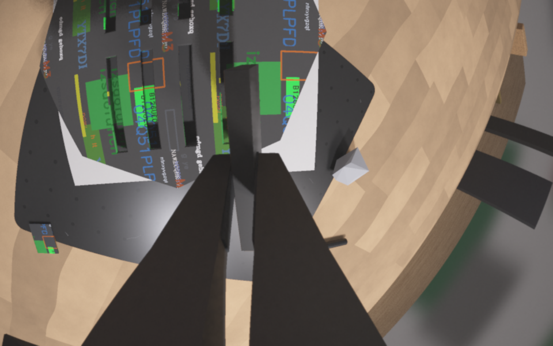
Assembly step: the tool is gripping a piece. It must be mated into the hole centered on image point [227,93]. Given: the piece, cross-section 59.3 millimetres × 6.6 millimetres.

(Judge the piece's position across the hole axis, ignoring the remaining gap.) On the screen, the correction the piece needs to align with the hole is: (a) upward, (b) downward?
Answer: (a) upward
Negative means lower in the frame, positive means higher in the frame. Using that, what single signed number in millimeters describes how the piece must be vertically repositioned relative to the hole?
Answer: +15 mm
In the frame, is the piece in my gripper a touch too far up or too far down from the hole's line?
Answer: down
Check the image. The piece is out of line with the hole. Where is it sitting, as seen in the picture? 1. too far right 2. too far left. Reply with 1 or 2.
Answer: 1
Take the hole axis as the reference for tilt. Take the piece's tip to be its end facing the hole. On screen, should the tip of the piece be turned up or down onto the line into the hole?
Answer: down
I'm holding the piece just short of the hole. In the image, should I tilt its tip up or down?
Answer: Down
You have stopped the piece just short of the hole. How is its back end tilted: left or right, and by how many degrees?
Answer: Left, 8°
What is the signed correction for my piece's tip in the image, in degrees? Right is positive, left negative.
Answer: -8°
